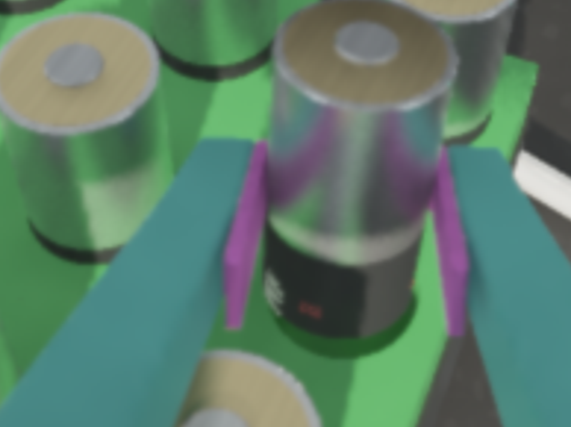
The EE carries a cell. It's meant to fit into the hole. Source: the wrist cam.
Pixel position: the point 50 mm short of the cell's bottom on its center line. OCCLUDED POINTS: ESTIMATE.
[365, 47]
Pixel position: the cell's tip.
[338, 277]
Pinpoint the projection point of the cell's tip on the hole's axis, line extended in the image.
[344, 279]
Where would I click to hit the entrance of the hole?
[343, 289]
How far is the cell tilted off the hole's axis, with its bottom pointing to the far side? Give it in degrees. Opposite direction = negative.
-8
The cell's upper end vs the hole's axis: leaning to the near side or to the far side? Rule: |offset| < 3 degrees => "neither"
far side
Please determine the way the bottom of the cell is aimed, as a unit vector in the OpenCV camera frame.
[-0.09, 0.76, 0.64]
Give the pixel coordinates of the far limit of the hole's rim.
[348, 226]
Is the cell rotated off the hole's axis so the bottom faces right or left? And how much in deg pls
left, 1 degree
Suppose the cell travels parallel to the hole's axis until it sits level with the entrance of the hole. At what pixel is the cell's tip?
[337, 287]
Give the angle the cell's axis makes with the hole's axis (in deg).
8 degrees
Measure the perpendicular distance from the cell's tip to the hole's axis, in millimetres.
1.1 mm
